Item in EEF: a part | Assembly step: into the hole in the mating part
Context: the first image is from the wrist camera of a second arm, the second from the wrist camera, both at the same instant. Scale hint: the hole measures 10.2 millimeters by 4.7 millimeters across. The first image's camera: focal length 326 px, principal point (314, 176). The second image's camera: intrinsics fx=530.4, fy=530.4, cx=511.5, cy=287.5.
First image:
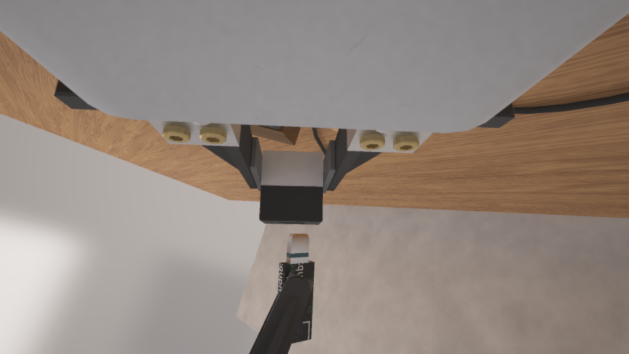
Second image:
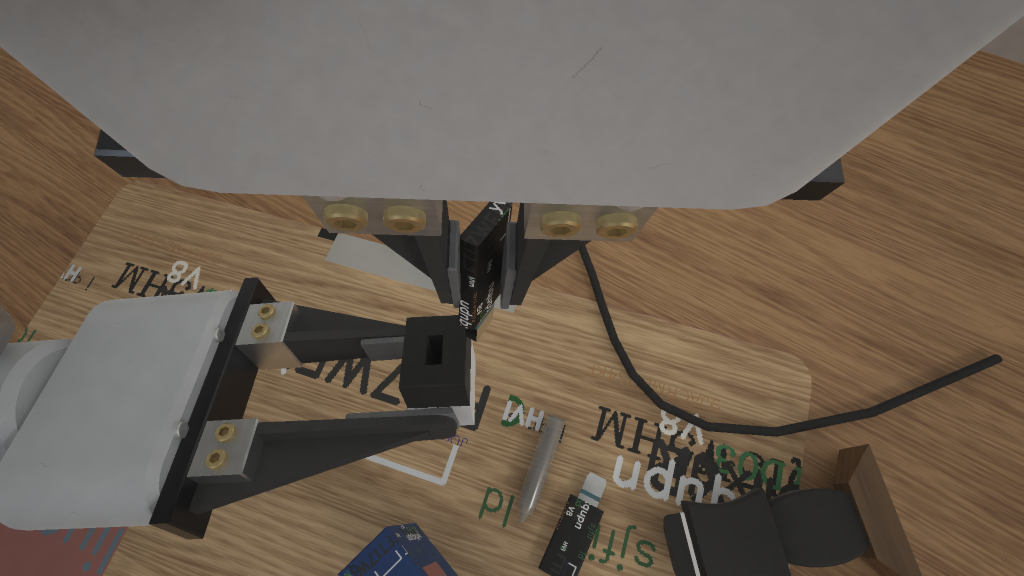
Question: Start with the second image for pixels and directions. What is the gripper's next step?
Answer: Tilt the part's tail end 7.1° left and 2.9° away from the camera, pivoting on its tip. Turn it 30.6° counterclockwise, as seen from its tail end. Move the part 13.9 mm left. Then push it straight in.

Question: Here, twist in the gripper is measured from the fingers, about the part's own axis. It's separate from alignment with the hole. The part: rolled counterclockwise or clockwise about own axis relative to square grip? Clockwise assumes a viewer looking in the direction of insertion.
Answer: Clockwise
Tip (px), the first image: (298, 233)
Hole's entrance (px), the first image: (291, 222)
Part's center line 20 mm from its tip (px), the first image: (296, 279)
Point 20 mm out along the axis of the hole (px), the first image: (289, 273)
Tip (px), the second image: (478, 330)
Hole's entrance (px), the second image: (434, 348)
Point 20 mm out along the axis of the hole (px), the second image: (422, 309)
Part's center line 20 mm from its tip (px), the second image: (481, 289)
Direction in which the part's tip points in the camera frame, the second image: [-0.09, 0.60, 0.79]
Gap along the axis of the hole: 3.9 mm
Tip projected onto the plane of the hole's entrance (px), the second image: (480, 337)
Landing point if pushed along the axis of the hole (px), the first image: (298, 225)

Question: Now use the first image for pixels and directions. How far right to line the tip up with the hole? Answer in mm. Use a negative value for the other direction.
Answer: -3.2

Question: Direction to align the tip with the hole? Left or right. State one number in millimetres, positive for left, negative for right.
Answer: +3.2
